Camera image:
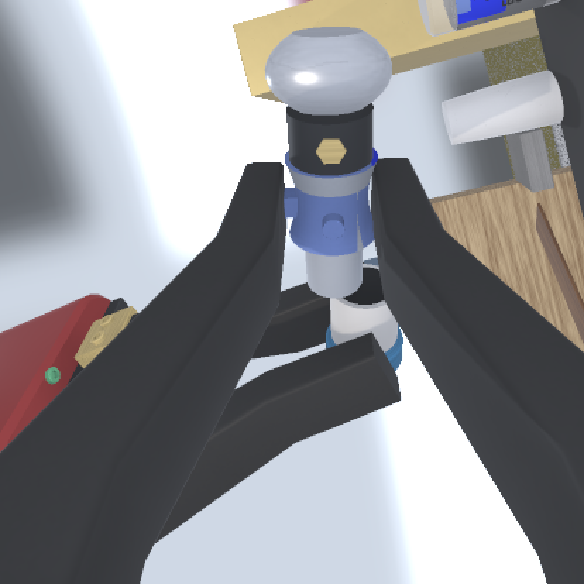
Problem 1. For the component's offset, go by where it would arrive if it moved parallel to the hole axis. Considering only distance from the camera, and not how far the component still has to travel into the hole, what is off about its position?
It is too close to the camera

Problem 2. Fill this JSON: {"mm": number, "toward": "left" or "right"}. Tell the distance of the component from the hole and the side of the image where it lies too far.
{"mm": 7.0, "toward": "left"}

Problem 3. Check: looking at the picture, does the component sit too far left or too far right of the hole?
Too far left
